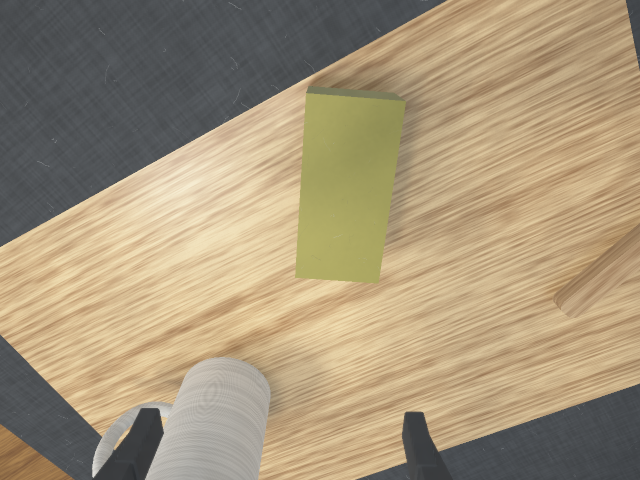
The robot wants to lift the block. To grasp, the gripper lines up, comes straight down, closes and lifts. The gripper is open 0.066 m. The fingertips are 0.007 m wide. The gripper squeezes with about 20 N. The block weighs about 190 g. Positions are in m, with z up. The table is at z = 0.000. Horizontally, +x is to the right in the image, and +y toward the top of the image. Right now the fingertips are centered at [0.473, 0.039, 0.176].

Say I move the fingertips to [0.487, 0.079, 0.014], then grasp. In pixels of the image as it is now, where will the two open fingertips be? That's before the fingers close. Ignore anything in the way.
[271, 146] and [385, 147]

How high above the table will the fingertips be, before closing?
0.014 m

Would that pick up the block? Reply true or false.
false

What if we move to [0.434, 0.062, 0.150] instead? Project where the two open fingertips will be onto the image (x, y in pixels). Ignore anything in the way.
[56, 297] and [269, 299]

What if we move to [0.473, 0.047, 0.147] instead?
[188, 332] and [390, 335]

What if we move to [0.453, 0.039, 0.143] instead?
[138, 344] and [330, 347]

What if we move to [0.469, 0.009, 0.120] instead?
[209, 366] and [366, 369]

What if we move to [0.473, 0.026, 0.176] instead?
[169, 452] and [399, 456]
